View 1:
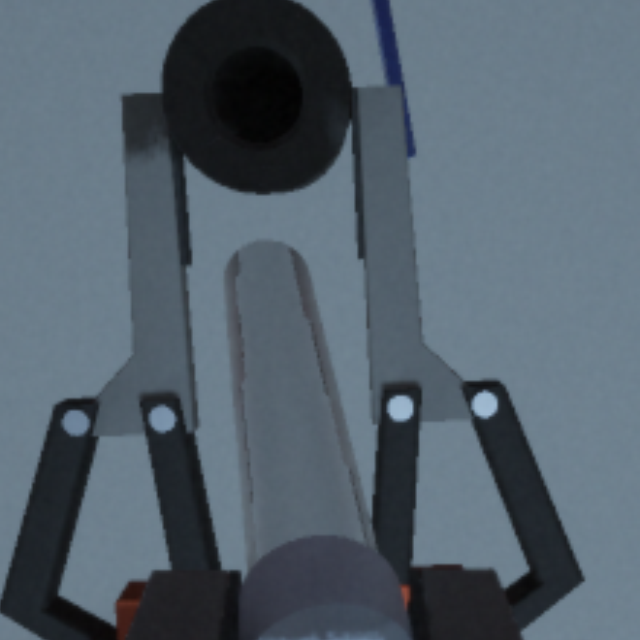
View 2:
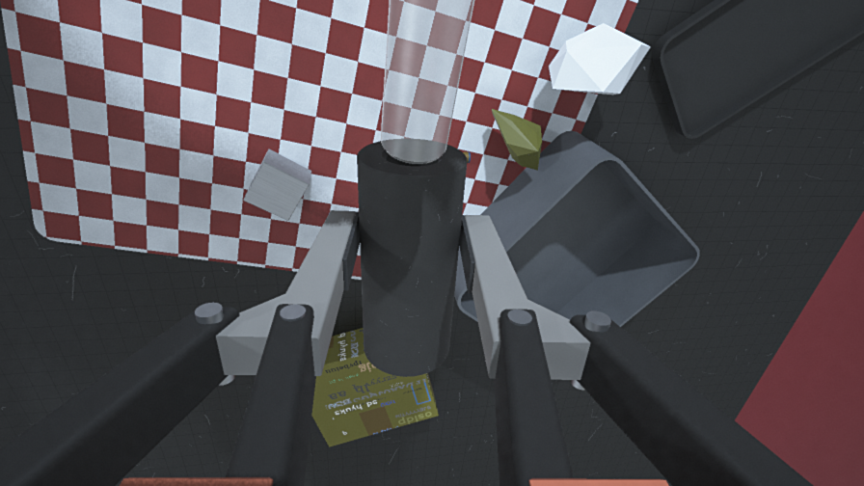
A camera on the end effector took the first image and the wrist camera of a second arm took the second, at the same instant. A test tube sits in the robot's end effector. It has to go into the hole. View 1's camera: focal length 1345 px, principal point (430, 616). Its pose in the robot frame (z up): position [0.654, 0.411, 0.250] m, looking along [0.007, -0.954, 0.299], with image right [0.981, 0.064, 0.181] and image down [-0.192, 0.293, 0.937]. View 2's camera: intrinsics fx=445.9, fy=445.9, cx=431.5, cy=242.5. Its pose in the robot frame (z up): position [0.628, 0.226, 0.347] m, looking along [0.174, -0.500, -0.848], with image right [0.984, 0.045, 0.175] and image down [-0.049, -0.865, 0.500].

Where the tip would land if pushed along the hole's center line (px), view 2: (411, 198)
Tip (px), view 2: (413, 145)
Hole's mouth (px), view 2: (412, 155)
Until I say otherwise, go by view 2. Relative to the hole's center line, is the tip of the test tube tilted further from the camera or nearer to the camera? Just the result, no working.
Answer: Further
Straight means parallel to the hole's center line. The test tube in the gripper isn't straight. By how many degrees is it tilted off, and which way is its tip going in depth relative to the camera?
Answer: 16°, tip away from the camera
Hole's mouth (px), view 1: (257, 94)
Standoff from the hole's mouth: 11.8 mm
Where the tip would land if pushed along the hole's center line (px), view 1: (270, 276)
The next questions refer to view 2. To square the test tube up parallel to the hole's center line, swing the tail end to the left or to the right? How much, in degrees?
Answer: Left, 5 degrees
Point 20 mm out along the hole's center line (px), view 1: (249, 84)
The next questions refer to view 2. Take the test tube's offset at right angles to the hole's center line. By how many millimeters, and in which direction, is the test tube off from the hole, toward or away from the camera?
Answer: 27.6 mm toward the camera
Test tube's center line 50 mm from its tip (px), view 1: (289, 419)
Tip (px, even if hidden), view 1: (266, 281)
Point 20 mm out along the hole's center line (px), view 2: (414, 77)
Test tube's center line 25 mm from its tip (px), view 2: (429, 17)
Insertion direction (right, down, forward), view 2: [-0.05, 0.86, 0.51]
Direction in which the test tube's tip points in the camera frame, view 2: [-0.14, 0.68, 0.72]
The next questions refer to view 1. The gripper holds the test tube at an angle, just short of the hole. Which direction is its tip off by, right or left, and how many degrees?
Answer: Left, 5 degrees
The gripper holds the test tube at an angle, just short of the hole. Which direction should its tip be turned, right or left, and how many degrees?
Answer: Right, 5 degrees
